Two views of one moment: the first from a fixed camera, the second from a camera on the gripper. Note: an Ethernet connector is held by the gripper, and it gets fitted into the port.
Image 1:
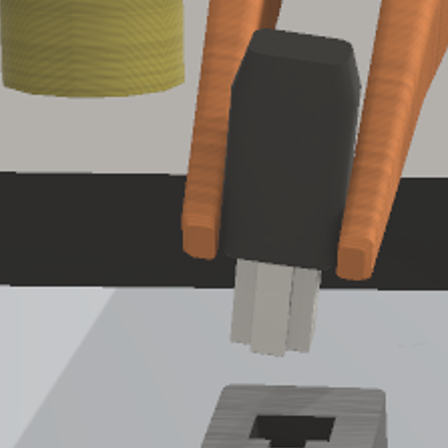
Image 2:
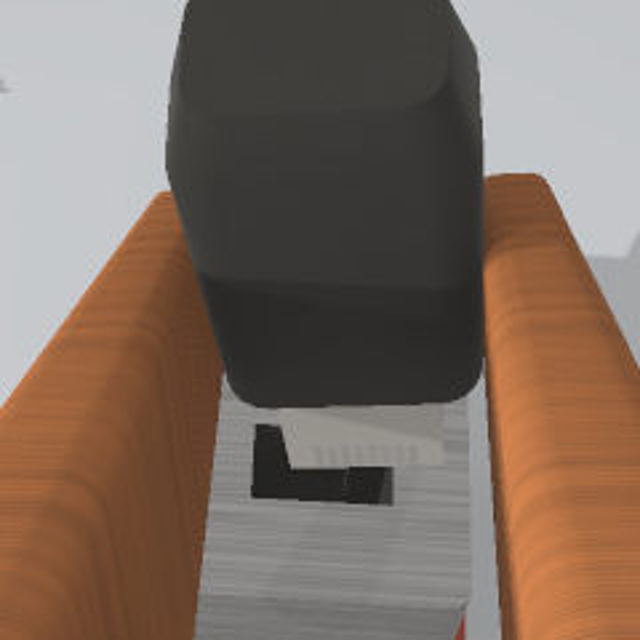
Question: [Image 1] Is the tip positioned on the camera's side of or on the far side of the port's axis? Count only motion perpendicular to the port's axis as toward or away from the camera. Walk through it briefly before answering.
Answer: Image 1: tip at (272, 337), port at (292, 427)
Image 2: tip at (366, 429), port at (322, 464)
Let g be the gap along the axis, d the offset away from image 1's camera, and s the offset to the right in image 1
s ≈ -2.1 mm
In image 1 it looks 13.4 mm out along the axis: 0.86 g + 0.52 d = 13.4
In image 2 it looks 3.1 mm out along the axis: 0.43 g - 0.87 d - 0.25 s = 3.1
Solving: g = 13.4 mm, d = 3.7 mm
Answer: far side
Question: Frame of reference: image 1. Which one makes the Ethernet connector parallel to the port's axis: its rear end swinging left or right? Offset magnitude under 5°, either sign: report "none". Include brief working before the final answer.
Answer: Tip at (272, 337)
30 mm back along its center line: (290, 153)
If it were straight, that would be at (260, 151)
The difference has a component of 29.5 px right
At about 7.12 px/mm, that's 29.5 / 7.12 = 4.1 mm
Its rear end leans asin(4.1 / 30) = 8° that way, so its tip points left
Answer: left
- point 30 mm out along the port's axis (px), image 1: (281, 247)
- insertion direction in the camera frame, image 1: [-0.01, 0.89, 0.46]
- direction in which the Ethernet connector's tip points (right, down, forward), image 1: [-0.15, 0.88, 0.45]
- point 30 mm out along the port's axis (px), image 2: (346, 279)
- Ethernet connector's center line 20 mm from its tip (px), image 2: (348, 297)
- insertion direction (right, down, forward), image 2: [0.01, 0.52, 0.85]
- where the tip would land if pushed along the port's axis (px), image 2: (354, 500)
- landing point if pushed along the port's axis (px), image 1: (277, 416)
